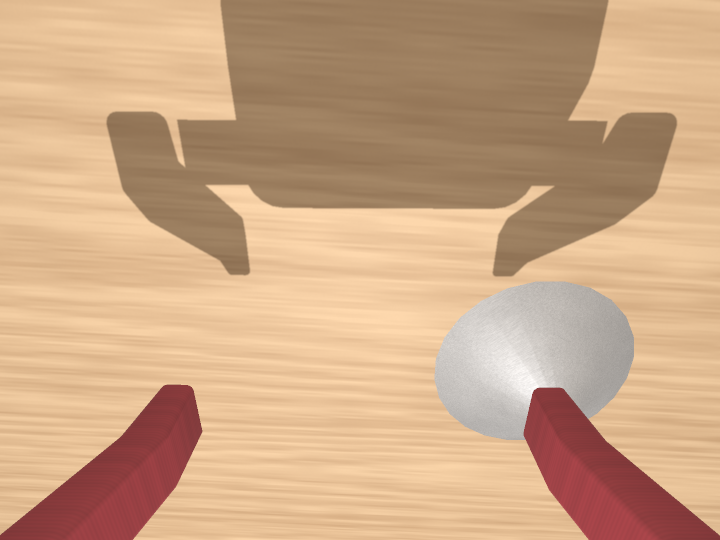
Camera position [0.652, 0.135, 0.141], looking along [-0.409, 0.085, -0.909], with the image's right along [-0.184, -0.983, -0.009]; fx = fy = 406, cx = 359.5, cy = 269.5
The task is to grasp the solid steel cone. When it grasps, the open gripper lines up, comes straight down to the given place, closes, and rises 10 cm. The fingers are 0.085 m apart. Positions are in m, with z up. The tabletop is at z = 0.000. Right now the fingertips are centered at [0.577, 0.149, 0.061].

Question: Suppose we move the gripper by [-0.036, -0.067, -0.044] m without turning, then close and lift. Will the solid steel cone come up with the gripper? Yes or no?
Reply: No
